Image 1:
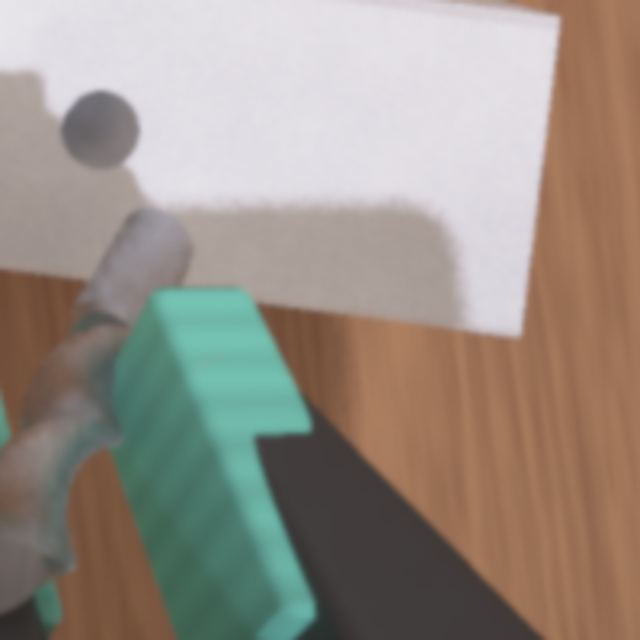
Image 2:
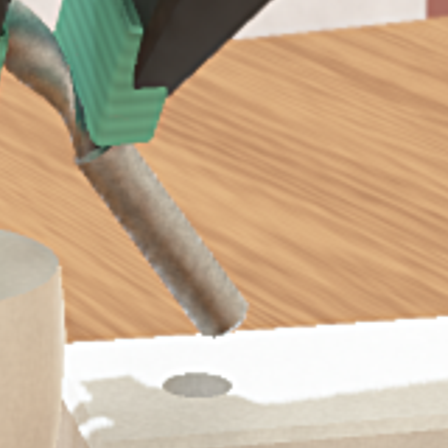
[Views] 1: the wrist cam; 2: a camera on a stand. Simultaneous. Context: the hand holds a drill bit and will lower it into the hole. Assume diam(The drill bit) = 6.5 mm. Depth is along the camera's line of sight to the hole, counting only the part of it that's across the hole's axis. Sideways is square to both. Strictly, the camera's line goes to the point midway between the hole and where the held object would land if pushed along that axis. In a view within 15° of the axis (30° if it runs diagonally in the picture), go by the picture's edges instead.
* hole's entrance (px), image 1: (100, 130)
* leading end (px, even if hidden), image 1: (157, 240)
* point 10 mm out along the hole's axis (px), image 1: (147, 165)
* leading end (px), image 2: (227, 322)
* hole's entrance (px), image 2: (197, 385)
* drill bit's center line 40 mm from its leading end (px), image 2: (30, 53)
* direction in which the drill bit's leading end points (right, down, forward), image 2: [0.51, 0.69, 0.51]
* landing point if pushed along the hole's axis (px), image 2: (226, 404)
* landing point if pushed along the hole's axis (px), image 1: (108, 197)

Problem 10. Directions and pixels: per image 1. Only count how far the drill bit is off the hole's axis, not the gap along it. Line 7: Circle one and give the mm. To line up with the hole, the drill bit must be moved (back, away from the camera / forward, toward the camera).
Forward, toward the camera, 5.2 mm

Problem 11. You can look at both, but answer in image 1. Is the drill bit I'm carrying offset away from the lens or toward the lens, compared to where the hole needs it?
It's offset away from the lens.

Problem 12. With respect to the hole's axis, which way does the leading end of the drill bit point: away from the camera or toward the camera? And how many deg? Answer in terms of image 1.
away, 30.2°

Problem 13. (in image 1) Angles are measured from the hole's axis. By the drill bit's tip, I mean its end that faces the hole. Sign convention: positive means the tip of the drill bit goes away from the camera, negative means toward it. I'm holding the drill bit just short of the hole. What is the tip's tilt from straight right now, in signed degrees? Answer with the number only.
30.2

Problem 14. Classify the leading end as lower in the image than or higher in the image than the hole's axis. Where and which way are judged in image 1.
lower

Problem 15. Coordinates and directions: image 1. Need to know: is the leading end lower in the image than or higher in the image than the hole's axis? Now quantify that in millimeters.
lower, 5.1 mm

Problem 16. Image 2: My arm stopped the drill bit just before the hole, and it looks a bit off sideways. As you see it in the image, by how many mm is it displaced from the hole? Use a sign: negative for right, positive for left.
-3.5 mm

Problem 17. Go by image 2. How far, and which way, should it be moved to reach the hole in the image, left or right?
3.5 mm left
